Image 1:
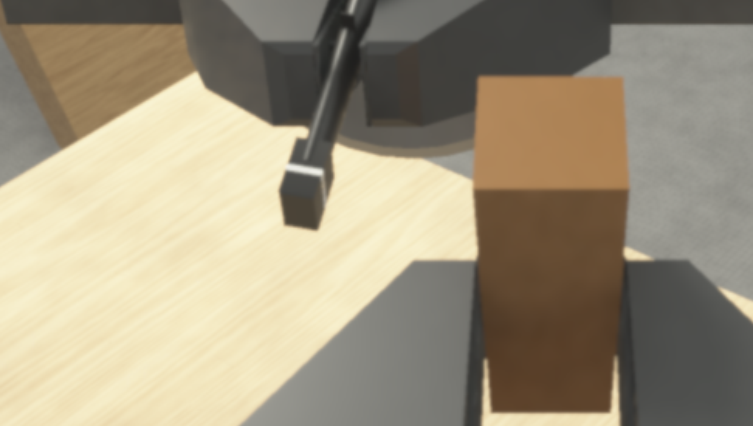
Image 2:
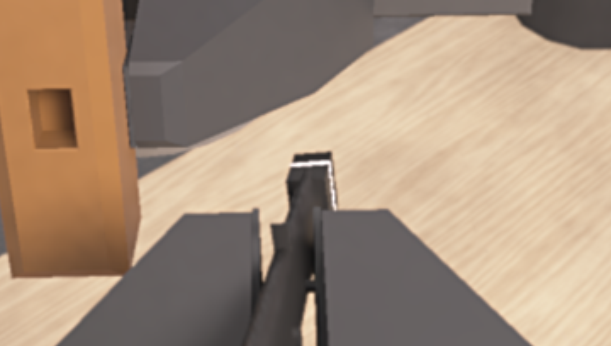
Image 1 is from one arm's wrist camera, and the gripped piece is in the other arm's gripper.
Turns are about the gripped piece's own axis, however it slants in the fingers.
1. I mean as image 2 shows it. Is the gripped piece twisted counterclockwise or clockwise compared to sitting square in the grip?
Counterclockwise
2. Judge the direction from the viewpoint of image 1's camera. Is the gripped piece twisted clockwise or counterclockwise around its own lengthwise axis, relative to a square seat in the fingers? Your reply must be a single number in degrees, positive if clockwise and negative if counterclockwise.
6.1
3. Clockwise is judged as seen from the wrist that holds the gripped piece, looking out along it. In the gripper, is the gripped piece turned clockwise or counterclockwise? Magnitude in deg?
Counterclockwise, 6.1°
